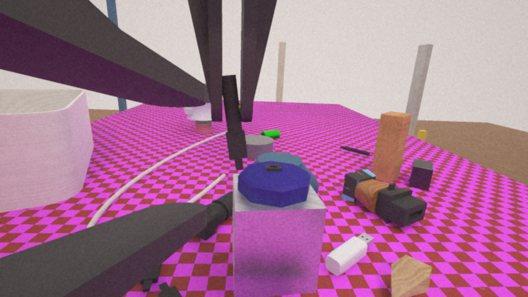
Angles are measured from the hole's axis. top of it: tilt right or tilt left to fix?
right
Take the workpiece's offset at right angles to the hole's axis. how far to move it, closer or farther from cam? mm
farther, 18.6 mm
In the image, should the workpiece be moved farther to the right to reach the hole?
Yes
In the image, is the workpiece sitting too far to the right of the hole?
No
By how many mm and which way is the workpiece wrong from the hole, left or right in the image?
18.6 mm left
